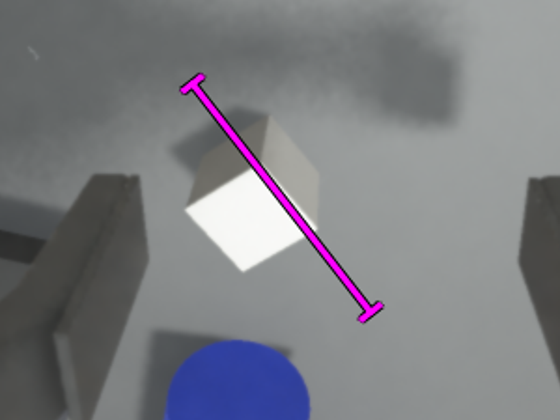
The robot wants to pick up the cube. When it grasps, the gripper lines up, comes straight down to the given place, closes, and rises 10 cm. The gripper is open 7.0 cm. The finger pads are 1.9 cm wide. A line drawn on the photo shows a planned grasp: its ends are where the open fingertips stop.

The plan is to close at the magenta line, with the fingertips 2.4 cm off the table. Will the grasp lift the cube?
No.
